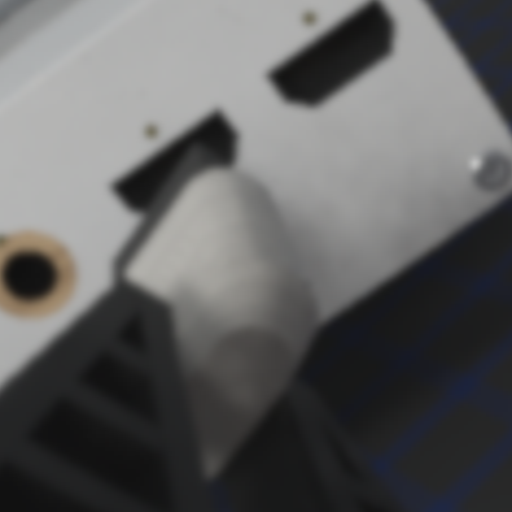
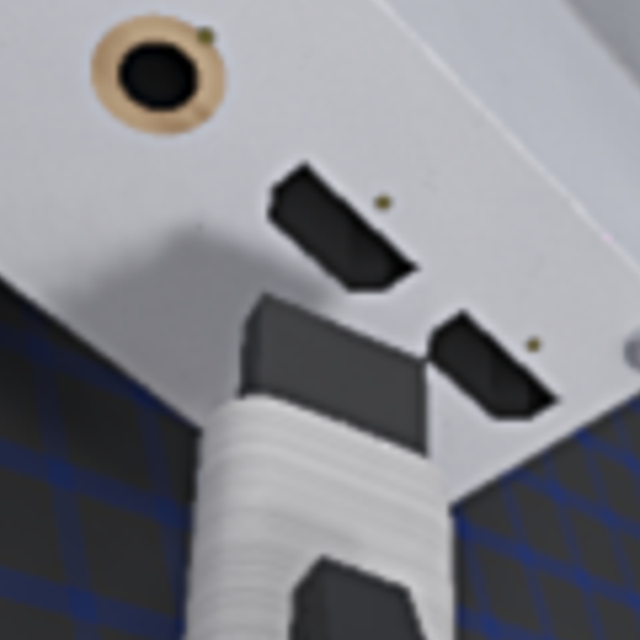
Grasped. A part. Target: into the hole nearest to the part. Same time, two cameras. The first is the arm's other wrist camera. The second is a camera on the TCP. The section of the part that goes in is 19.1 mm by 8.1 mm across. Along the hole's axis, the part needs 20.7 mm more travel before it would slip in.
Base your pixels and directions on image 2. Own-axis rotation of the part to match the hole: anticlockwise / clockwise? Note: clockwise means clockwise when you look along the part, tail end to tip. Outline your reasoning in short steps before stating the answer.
Across its tip, its midline runs from (246, 316) to (407, 383)
Matched to the hole, that would run from (264, 297) to (388, 401)
So it's rolled about 20° anticlockwise
=> clockwise
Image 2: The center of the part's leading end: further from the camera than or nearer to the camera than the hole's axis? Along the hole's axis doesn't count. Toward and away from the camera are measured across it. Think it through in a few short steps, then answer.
Image 2: tip at (328, 350), hole at (335, 236)
Image 1: tip at (179, 218), hole at (180, 169)
Let g be the gap along the axis, d the offset away from image 2's camera, and s the offset to the right in image 2
s ≈ -0.5 mm
In image 2 it looks 11.6 mm out along the axis: 0.61 g + 0.79 d = 11.6
In image 1 it looks -1.5 mm across the axis (right is positive): 0.95 d + 0.32 s = -1.5
Solving: g = 20.8 mm, d = -1.4 mm
=> nearer
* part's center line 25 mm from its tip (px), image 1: (193, 294)
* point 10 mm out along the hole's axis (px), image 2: (334, 294)
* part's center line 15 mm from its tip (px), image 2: (326, 452)
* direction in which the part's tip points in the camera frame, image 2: [0.02, -0.79, 0.61]
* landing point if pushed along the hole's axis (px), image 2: (331, 226)
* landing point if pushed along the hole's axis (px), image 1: (170, 171)
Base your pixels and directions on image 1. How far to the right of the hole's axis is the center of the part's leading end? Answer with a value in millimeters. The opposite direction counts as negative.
-1.5
